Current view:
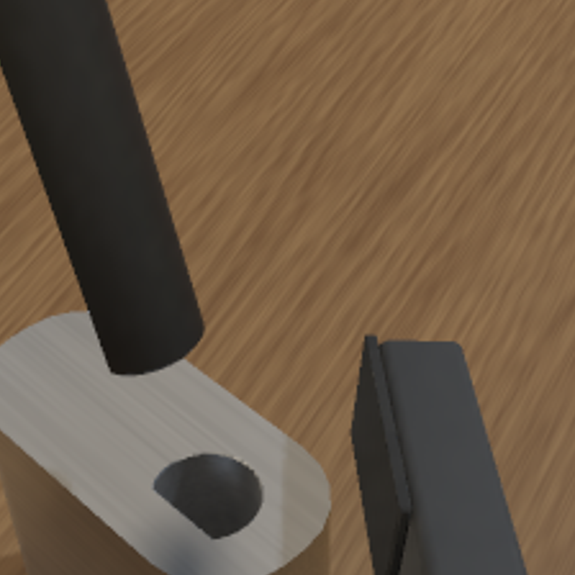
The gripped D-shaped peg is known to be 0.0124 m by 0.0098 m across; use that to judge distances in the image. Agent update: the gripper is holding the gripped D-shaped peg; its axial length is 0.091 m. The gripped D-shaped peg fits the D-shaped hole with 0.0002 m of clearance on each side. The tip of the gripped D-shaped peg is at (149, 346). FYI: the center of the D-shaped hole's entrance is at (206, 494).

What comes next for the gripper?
Tilt the gripped D-shaped peg's top 10° to the right and 15° nearer to the camera, pivoting on its bottom. Twist it 43° anticlockwise, as seen from its top. Shift the gripped D-shaped peg 4 mm to the right and 5 mm nearer to the camera. Then slide it straight in.
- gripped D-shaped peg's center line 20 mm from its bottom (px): (92, 173)
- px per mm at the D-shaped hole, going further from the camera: 6.7
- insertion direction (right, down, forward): [0.07, 0.66, 0.75]
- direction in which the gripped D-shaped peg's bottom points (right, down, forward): [0.26, 0.80, 0.55]
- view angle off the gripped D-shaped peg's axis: 62°
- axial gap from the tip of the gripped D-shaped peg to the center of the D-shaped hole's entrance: 20 mm
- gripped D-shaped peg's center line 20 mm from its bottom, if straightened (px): (130, 193)
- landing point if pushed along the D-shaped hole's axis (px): (165, 468)
